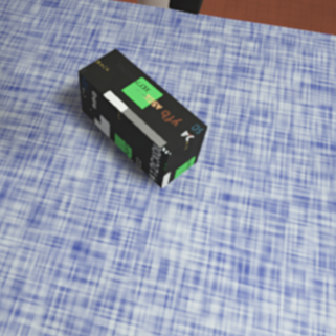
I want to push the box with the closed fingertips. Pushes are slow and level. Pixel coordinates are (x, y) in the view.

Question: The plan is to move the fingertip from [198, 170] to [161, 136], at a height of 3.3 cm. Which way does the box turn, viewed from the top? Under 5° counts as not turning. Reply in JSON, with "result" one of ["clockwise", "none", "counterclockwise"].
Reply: {"result": "none"}
